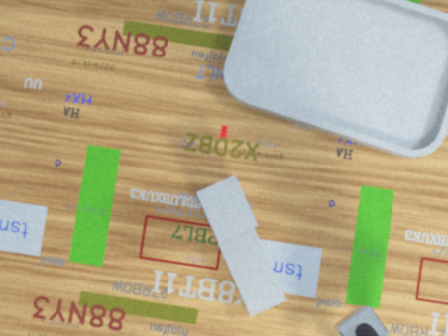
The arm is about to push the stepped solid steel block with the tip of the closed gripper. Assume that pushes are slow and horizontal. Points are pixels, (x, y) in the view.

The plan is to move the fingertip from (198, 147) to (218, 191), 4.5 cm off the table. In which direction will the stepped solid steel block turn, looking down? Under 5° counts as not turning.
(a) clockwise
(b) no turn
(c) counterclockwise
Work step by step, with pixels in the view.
In the view, it goes mostly down.
The center of mass is at (233, 227).
The push's line passes through the center of mass.
Pushing down, through the center of mass, slides it with almost no turn.
Answer: b
